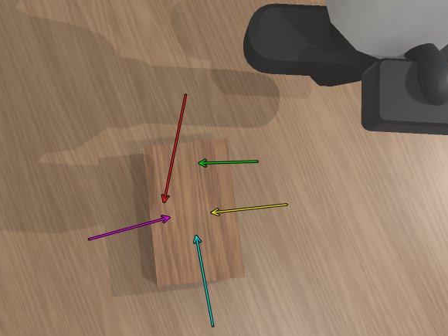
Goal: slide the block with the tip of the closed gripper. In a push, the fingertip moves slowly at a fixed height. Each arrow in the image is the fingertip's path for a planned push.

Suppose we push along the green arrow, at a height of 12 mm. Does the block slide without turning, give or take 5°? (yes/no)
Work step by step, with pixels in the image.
The push goes from (257, 161) to (199, 163).
In the image, it goes mostly left.
The center of mass is at (191, 212).
The push's line passes above the center of mass.
Pushing left, above the center of mass, turns it counterclockwise.
Answer: no
